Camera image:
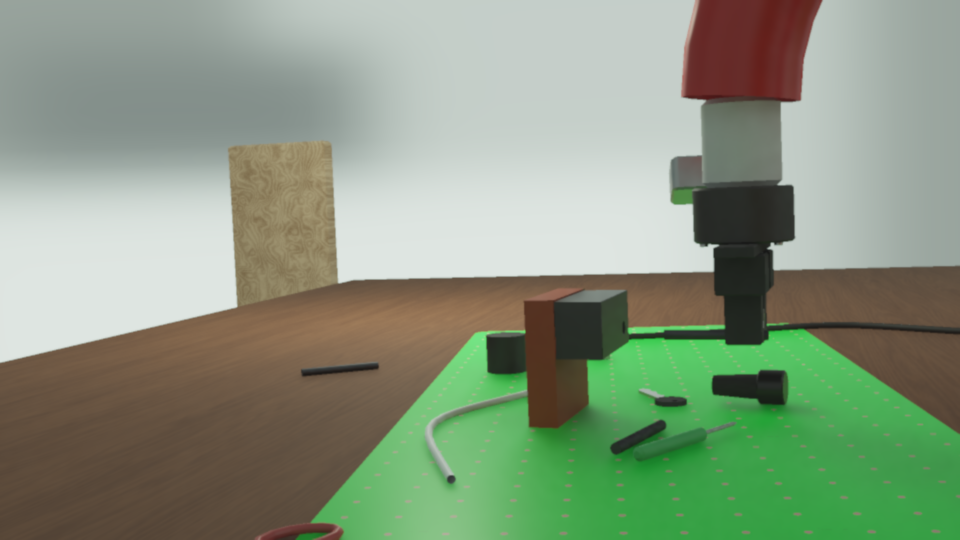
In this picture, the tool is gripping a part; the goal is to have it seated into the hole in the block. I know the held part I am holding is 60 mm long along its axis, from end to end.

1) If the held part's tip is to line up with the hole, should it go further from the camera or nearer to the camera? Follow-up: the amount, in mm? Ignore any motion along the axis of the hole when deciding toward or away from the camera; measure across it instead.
Can't tell exactly from this view: somewhere between 13.0 mm nearer and 1.0 mm nearer. A closer look or another angle would help.
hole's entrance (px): (623, 327)
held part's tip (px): (664, 334)
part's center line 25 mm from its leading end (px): (706, 334)
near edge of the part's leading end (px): (663, 334)
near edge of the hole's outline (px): (622, 327)
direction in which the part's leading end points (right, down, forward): [-0.94, 0.02, 0.35]
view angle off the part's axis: 80 deg
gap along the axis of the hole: 23.6 mm
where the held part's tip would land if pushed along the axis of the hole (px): (625, 334)
